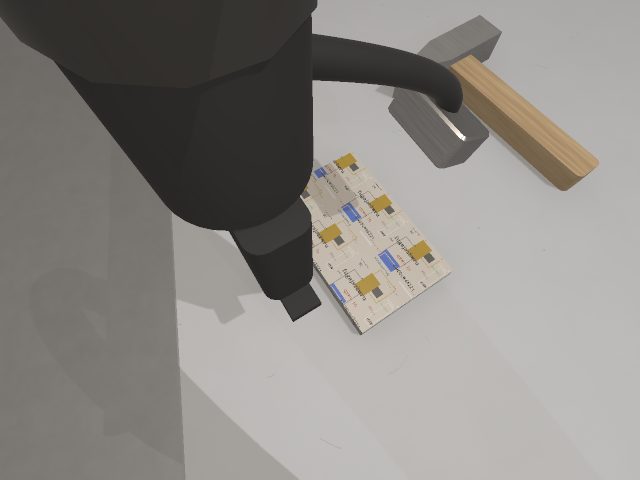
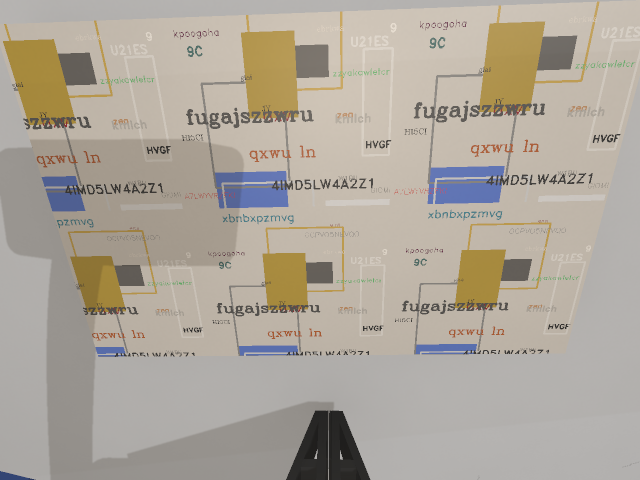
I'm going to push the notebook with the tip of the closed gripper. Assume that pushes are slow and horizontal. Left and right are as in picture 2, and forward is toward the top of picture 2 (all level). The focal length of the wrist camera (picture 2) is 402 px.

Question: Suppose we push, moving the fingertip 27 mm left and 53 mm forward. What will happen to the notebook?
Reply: It slides, and turns clockwise by about 15° (seen from above).

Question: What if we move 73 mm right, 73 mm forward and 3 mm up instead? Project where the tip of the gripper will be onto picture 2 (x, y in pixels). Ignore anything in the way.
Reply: (613, 227)

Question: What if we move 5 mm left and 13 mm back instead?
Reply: (314, 446)
